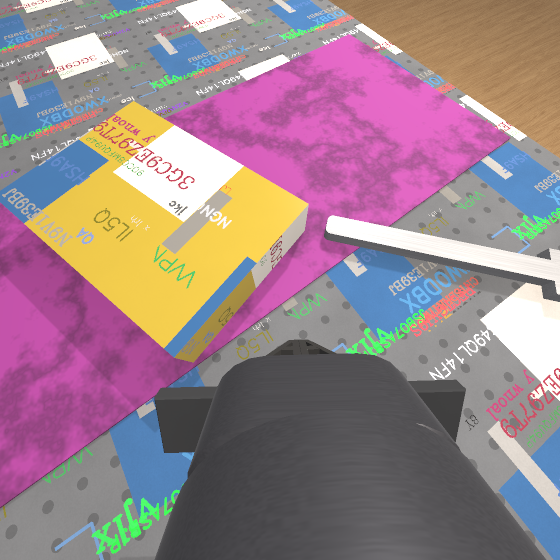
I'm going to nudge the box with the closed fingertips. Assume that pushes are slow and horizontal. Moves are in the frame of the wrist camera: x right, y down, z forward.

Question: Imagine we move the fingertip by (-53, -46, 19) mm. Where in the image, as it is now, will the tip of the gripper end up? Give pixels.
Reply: (210, 264)

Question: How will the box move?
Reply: It slides along with almost no turn.

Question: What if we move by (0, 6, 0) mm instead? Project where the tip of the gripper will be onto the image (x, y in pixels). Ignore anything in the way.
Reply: (299, 358)
